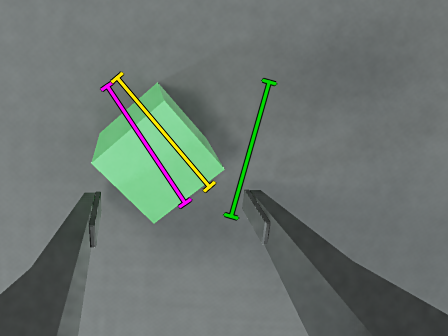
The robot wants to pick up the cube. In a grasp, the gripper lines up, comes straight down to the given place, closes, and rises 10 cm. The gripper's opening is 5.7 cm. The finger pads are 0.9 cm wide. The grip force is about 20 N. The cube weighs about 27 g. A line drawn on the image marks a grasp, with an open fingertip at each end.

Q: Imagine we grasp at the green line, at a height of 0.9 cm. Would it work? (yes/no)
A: no
